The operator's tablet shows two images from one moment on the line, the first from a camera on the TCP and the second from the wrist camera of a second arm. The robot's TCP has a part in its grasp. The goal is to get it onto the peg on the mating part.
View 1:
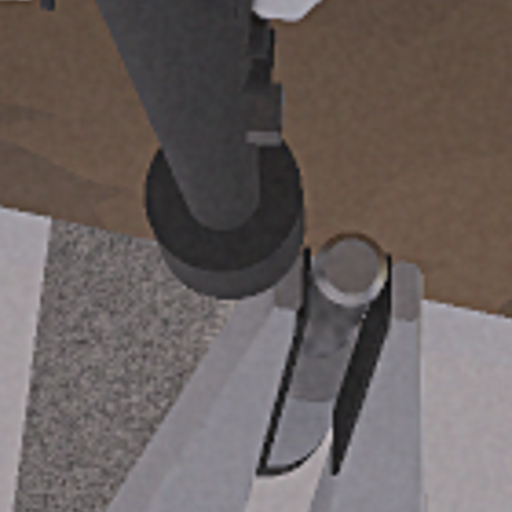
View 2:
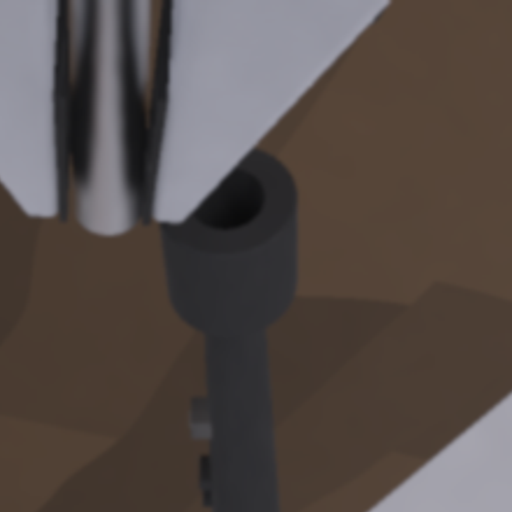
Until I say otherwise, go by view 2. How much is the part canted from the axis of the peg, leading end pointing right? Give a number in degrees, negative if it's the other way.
-6

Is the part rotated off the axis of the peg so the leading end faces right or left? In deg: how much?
6° left

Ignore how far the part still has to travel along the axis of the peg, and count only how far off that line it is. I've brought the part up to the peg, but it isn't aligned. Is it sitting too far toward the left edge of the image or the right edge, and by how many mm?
The right edge, 9.7 mm

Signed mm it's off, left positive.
-9.7 mm

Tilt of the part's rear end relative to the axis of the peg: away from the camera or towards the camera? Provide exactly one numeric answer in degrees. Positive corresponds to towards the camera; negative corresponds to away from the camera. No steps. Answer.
0

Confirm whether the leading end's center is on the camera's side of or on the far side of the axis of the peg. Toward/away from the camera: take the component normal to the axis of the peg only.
Far side

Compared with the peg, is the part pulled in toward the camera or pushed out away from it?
Pushed out
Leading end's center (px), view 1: (231, 226)
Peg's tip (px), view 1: (351, 266)
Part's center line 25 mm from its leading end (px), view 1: (211, 147)
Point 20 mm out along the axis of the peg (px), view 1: (382, 212)
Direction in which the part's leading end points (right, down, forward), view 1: [0.11, -0.01, 0.99]
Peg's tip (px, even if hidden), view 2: (108, 211)
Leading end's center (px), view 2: (227, 198)
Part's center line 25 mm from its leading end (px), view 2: (237, 365)
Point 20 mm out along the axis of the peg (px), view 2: (108, 347)
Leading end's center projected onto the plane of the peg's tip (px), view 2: (227, 192)
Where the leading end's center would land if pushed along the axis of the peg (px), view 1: (230, 228)
